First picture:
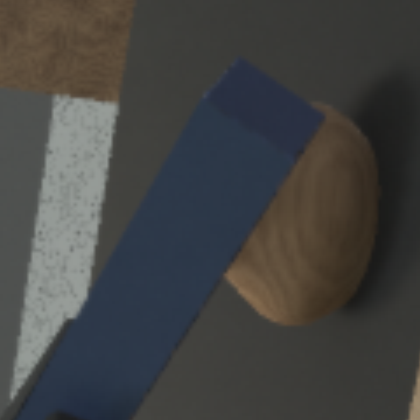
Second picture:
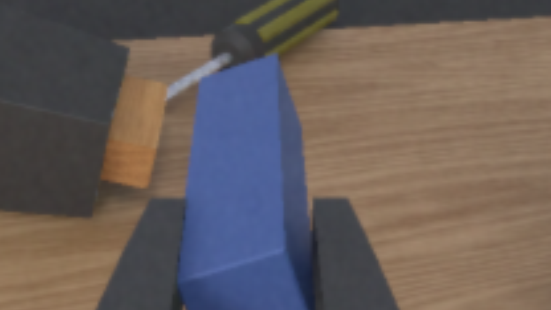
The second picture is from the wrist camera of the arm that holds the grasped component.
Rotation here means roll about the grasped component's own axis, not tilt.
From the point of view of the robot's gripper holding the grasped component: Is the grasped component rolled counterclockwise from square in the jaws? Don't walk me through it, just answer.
Yes
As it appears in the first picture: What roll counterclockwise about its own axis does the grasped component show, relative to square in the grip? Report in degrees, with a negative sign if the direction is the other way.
-19
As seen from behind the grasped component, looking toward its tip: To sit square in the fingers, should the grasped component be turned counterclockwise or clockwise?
Clockwise
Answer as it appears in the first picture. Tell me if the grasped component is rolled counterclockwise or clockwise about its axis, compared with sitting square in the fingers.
Clockwise
